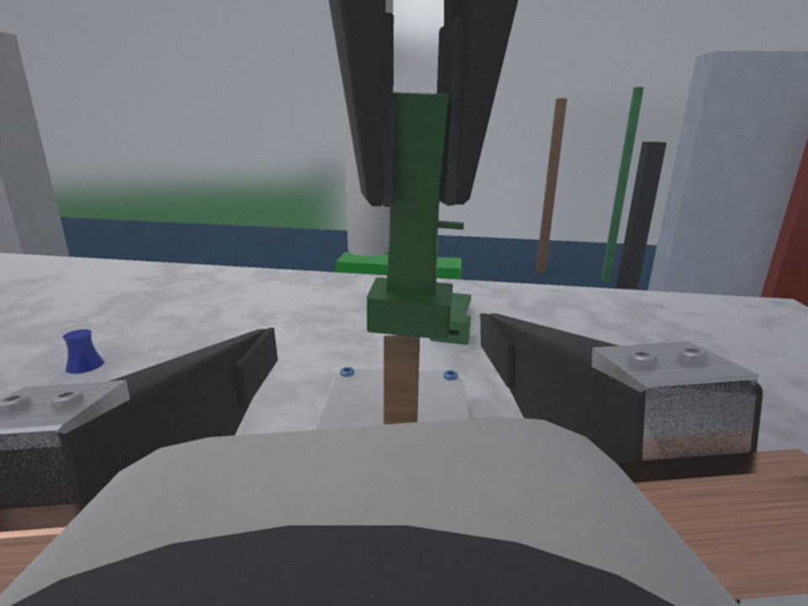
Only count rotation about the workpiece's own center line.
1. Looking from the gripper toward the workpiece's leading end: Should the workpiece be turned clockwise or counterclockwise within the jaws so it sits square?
counterclockwise
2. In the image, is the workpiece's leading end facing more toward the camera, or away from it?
away
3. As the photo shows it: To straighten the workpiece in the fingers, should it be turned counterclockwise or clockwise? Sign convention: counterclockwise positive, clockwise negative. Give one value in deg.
+19
